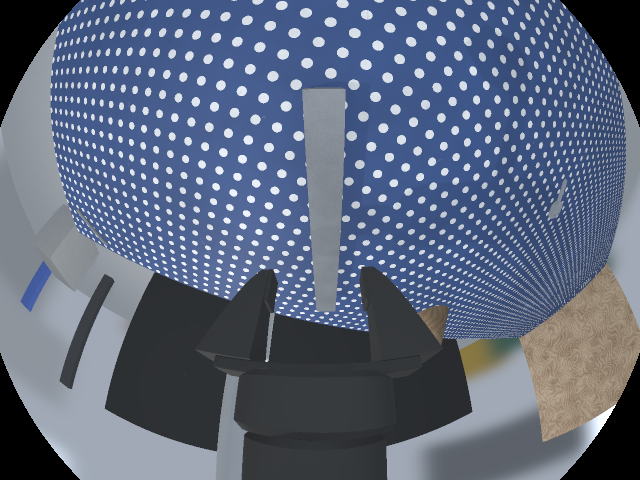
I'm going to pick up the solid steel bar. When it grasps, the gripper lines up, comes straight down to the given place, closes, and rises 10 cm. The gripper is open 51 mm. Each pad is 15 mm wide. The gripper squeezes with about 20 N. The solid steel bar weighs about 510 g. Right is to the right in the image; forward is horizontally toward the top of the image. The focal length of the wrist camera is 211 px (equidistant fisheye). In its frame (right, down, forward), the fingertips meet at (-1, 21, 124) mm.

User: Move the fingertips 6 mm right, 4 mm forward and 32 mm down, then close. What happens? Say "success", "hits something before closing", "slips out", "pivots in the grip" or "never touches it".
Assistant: success
